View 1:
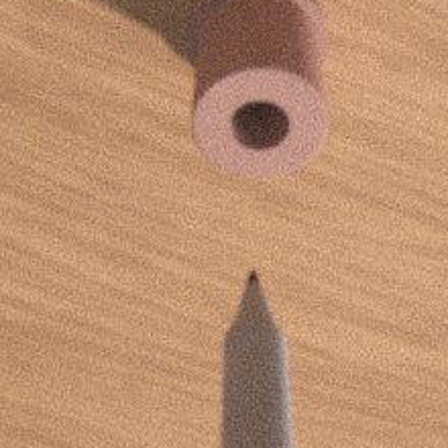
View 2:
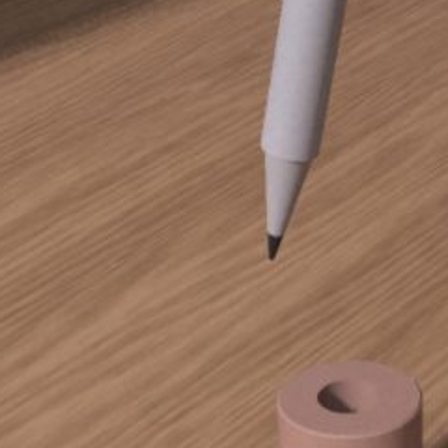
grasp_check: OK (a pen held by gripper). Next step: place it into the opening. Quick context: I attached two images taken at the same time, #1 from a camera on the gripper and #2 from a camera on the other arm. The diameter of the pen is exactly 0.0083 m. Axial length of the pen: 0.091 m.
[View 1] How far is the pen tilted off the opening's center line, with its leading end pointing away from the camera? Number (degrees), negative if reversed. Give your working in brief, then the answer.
Leading end at (252, 272)
30 mm back along its center line: (256, 401)
If it were straight, that would be at (254, 434)
The difference has a component of 29.3 px nearer to the camera
At about 4.76 px/mm, that's 29.3 / 4.76 = 6.2 mm
Its tail end leans asin(6.2 / 30) = 12° that way, so its leading end points further from the camera
Answer: 12
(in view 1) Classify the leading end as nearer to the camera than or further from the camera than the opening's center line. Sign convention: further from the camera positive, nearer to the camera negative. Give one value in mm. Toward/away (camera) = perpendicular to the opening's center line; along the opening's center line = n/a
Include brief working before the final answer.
View 1: leading end at (252, 272), opening at (259, 125)
View 2: leading end at (271, 258), opening at (349, 396)
Let g be the gap along the axis, d the offset away from view 1's camera, and s the offset to the right in view 1
s ≈ -1.5 mm
In view 1 it looks 21.8 mm out along the axis: 0.58 g + 0.82 d + 0.01 s = 21.8
In view 2 it looks 20.5 mm out along the axis: 0.85 g + 0.08 d - 0.52 s = 20.5
Solving: g = 22.2 mm, d = 10.9 mm
Answer: 10.9
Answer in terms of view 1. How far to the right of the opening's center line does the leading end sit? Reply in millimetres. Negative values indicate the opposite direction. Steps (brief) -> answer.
Leading end at (252, 272), opening at (259, 125)
Gap along the axis ≈ 22.2 mm
Pushed straight in, it lands at (251, 179)
Its miss has a component of 9.2 px to the left
Scale that way ≈ 6.11 px/mm
Offset = 9.2 / 6.11 = 1.5 mm
Answer: -1.5
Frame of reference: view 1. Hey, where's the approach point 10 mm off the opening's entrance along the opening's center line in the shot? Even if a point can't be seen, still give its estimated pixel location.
(260, 163)
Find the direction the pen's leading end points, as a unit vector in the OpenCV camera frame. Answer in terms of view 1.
[-0.01, -0.36, 0.93]
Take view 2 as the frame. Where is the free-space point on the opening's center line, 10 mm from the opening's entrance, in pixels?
(347, 339)
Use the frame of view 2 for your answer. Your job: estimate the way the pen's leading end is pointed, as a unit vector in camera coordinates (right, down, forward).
[-0.16, 0.83, 0.53]
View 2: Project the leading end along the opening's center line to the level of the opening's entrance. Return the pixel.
(279, 388)
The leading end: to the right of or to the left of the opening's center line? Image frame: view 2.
Left
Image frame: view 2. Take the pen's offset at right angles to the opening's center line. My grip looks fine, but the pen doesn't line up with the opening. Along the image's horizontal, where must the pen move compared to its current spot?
To the right of it.
